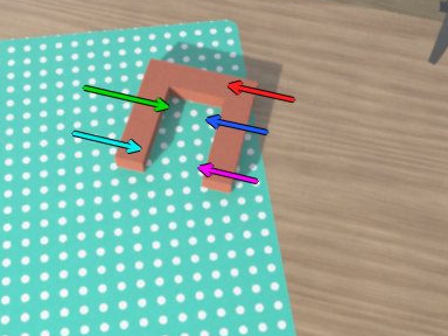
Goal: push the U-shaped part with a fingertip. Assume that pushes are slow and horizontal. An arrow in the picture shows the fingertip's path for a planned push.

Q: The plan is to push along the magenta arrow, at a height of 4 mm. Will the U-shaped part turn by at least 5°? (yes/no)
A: yes
